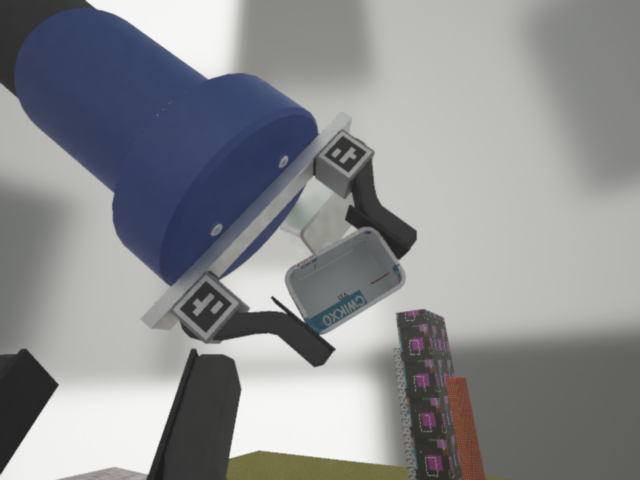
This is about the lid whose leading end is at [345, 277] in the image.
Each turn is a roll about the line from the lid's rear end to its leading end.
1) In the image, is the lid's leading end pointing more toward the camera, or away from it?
toward

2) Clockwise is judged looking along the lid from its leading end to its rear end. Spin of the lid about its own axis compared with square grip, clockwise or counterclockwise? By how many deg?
21° clockwise
